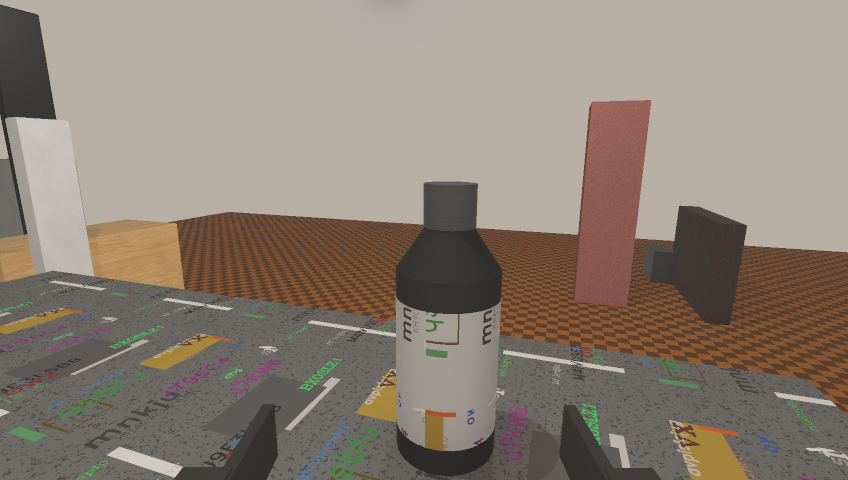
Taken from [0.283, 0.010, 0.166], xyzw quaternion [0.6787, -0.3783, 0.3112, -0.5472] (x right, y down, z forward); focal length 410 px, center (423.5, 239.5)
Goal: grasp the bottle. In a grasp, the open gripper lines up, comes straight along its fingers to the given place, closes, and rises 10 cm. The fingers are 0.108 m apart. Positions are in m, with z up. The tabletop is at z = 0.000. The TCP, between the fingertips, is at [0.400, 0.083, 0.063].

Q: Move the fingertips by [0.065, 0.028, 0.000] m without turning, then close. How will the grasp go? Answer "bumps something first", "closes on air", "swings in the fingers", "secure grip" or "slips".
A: secure grip

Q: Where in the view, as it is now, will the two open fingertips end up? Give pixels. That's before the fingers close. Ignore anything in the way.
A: [339, 345] and [537, 346]

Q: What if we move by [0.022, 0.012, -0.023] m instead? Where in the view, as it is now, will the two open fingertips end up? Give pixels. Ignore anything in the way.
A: [301, 438] and [541, 439]

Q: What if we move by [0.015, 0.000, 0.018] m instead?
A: [303, 370] and [573, 372]

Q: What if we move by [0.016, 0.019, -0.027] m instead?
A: [282, 447] and [522, 447]

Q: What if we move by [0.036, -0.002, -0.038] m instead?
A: [346, 460] and [576, 460]

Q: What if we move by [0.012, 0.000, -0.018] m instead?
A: [302, 452] and [564, 453]

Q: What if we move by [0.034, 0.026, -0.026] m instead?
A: [301, 418] and [519, 419]

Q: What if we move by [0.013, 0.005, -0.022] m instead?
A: [297, 453] and [552, 454]

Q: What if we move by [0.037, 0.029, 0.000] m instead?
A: [299, 366] and [518, 367]
